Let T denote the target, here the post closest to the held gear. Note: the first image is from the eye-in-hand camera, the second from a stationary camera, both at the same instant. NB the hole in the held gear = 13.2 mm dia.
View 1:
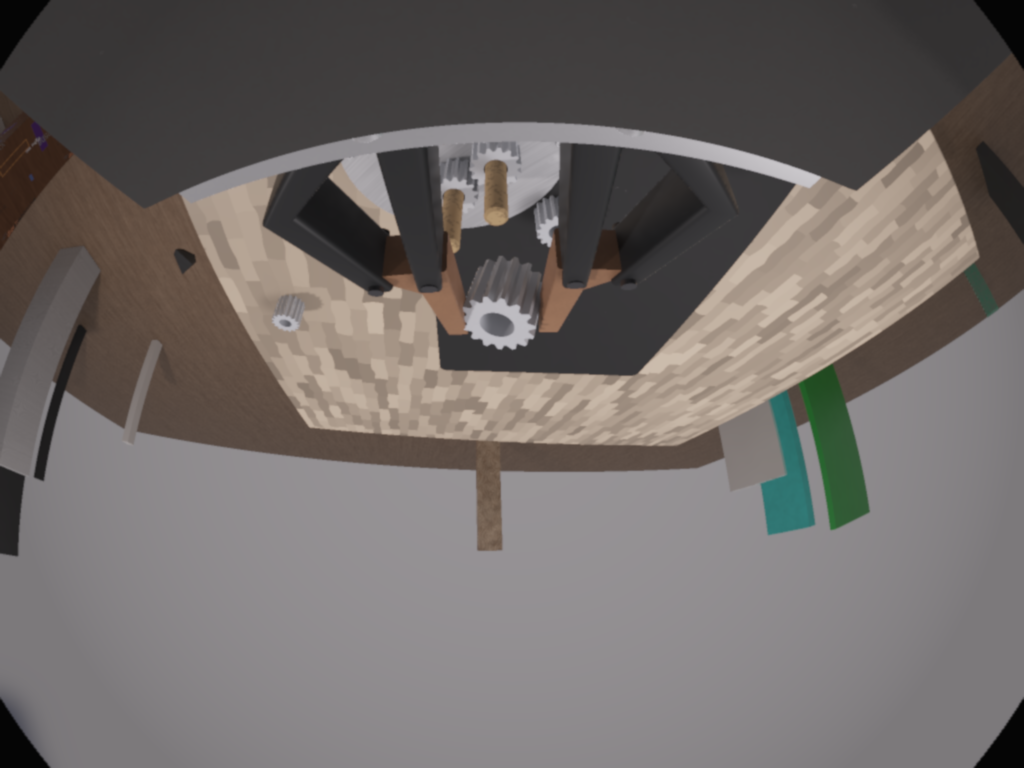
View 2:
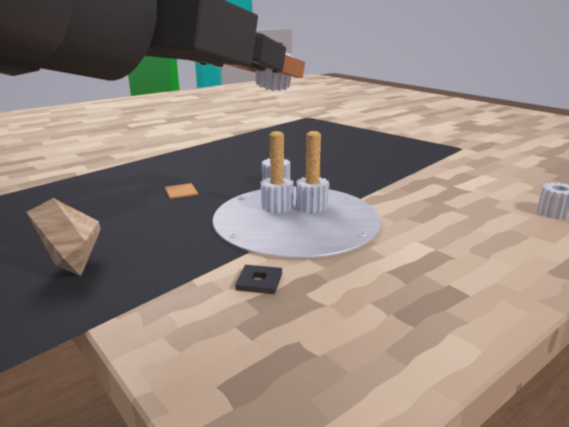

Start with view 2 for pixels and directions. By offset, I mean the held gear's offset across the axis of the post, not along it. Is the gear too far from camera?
Yes
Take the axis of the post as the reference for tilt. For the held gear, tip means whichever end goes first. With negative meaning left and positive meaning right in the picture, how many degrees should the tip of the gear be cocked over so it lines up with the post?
6.7°
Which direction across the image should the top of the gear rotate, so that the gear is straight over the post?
Left
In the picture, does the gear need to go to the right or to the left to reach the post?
It needs to go to the right.
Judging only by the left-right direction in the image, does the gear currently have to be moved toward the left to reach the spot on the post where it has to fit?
No
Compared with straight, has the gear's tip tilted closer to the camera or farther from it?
Farther from the camera.
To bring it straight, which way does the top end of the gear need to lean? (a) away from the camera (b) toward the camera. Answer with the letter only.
a
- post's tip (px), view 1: (496, 218)
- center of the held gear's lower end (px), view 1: (510, 283)
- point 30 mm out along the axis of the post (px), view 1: (496, 264)
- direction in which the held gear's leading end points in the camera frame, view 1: [0.21, -0.83, 0.52]
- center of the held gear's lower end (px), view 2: (272, 83)
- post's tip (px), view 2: (276, 132)
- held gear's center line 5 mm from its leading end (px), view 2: (273, 77)
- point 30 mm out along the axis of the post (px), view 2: (276, 96)
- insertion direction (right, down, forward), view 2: [0.00, 0.91, 0.41]
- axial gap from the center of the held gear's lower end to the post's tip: 39.0 mm
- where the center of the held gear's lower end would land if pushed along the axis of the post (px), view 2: (273, 131)
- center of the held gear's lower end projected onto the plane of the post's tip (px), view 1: (507, 221)
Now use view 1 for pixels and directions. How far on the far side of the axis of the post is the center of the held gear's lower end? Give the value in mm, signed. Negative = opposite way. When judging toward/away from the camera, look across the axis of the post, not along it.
+2.2
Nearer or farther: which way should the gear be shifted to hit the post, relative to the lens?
Nearer
